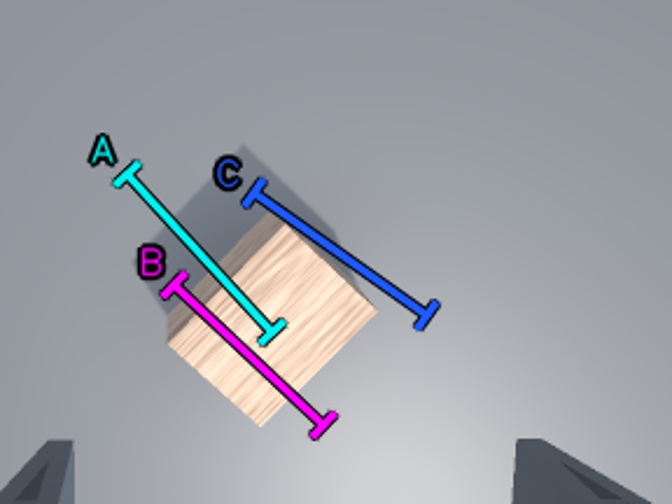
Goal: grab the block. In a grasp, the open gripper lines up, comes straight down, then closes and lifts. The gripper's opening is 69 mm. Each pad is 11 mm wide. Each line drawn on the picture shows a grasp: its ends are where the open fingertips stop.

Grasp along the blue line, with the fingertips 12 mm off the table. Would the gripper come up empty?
Yes
